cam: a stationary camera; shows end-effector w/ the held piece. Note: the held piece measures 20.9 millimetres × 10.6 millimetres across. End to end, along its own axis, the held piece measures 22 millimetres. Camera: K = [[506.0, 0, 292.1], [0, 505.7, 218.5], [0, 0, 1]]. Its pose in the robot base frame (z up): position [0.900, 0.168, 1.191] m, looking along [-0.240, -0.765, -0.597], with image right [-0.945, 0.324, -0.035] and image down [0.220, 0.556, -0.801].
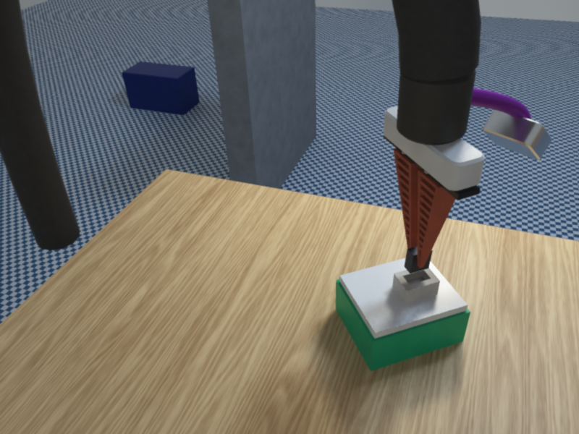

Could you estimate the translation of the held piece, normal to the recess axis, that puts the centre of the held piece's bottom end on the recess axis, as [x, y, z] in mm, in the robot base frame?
[0.2, 3.1, 0.0]
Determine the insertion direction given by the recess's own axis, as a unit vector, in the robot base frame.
[0.00, 0.00, -1.00]
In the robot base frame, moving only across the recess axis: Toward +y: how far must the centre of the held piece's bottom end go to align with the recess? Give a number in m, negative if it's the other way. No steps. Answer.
0.0031
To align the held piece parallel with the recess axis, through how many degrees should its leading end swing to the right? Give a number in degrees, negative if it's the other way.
2.0
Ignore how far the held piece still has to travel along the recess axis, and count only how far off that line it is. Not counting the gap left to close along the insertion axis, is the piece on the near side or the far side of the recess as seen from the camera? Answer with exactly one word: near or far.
far
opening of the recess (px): (416, 277)
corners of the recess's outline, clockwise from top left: (402, 275), (423, 269), (431, 278), (409, 284)
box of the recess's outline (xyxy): [402, 269, 431, 284]
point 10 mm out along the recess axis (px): (417, 269)
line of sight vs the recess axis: 47.6°
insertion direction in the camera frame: [0.04, 0.80, 0.60]
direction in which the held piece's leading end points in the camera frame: [-0.01, 0.81, 0.59]
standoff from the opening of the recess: 0.0097 m
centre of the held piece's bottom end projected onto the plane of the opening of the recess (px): (415, 275)
